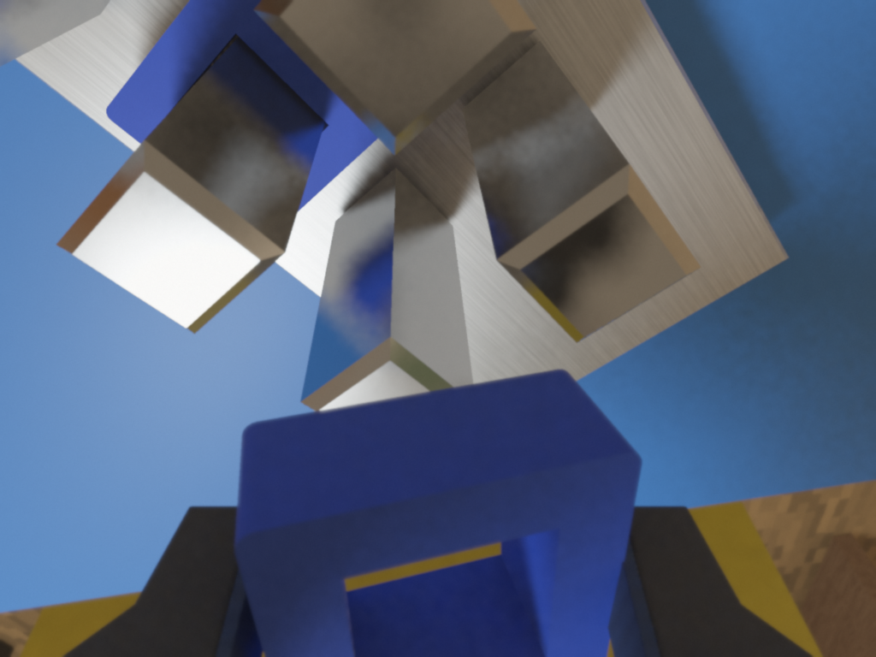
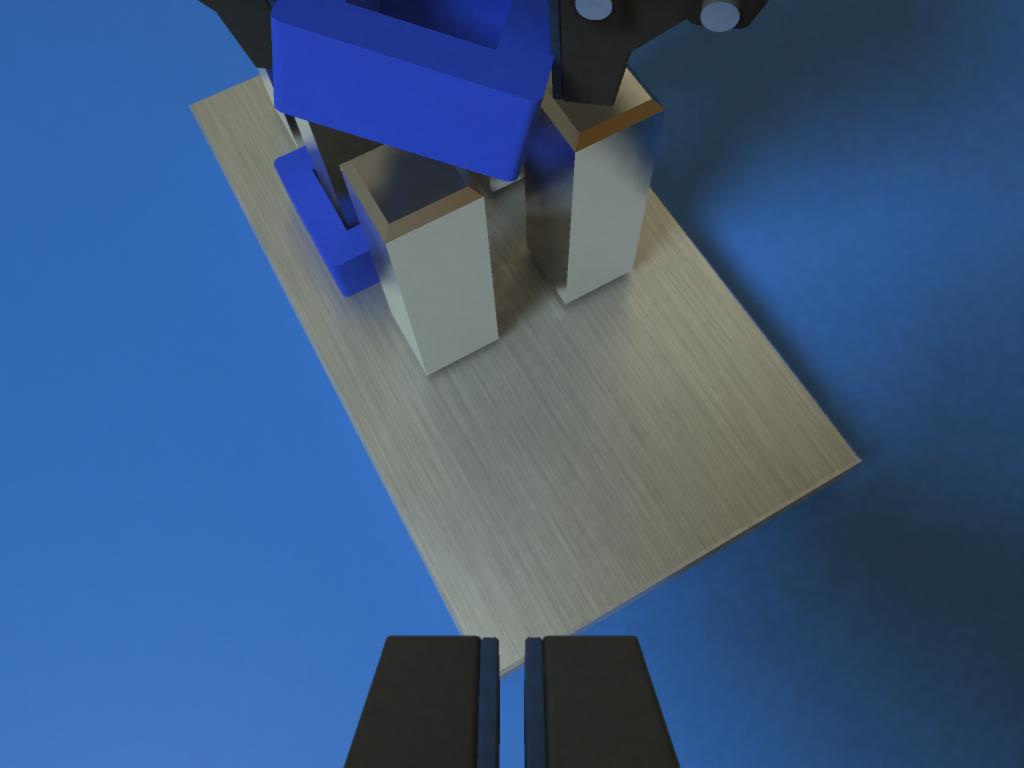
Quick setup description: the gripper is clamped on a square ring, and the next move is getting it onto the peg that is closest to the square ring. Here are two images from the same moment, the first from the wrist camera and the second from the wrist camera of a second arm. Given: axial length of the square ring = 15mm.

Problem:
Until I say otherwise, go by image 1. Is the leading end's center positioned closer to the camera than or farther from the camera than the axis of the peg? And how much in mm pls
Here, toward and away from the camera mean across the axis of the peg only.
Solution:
4.5 mm closer

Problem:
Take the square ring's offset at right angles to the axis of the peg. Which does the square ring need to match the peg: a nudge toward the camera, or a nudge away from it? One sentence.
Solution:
It needs a nudge away from the camera.

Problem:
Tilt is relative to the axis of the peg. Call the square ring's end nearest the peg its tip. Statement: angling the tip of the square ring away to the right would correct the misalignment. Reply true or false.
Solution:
true

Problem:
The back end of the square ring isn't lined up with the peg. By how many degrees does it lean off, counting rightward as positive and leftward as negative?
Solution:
+12°

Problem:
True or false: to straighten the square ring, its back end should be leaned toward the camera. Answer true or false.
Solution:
false

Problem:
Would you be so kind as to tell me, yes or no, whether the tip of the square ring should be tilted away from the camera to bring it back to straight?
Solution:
No

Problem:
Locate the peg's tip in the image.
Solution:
(388,412)

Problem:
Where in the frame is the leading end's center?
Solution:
(422,514)

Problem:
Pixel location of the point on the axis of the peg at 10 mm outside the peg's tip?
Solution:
(387,465)

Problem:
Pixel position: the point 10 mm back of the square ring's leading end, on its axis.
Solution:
(443,582)

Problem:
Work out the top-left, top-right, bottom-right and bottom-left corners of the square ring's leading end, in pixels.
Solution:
(238,422), (571,365), (550,579), (293,645)

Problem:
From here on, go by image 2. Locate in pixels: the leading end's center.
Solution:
(425,72)

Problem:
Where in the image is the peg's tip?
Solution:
(408,173)

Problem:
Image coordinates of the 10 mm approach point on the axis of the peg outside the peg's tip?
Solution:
(400,136)

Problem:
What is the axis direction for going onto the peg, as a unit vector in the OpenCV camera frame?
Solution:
[0.03, 0.39, 0.92]

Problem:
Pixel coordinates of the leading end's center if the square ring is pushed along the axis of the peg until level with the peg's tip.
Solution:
(440,158)

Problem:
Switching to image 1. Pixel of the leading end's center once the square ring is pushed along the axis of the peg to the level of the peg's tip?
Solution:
(419,392)
